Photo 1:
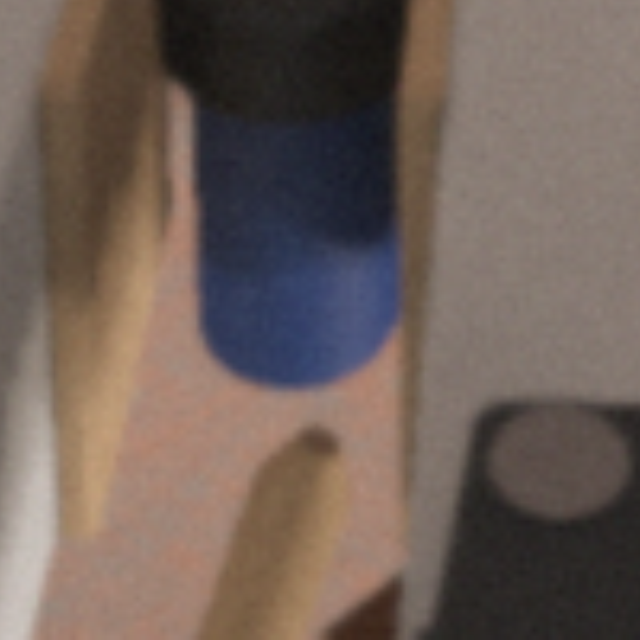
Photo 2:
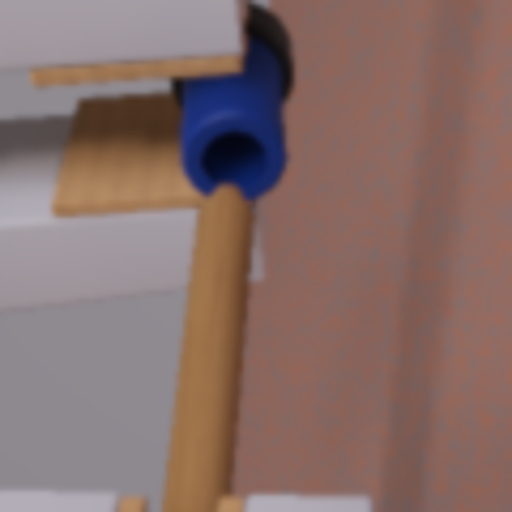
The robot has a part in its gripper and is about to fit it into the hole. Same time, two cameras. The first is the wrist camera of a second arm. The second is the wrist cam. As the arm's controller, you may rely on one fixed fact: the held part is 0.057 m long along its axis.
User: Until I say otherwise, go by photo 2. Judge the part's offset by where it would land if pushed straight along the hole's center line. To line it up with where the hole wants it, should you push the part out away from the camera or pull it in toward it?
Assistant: Push out
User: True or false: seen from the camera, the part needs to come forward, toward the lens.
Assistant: False
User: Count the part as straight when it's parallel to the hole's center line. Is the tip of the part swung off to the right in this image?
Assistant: Yes.
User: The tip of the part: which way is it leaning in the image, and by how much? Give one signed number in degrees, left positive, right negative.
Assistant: -5°
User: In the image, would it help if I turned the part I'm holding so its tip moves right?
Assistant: No
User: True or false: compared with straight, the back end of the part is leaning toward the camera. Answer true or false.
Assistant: false
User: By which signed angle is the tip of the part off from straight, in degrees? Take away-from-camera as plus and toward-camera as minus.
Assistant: -17°
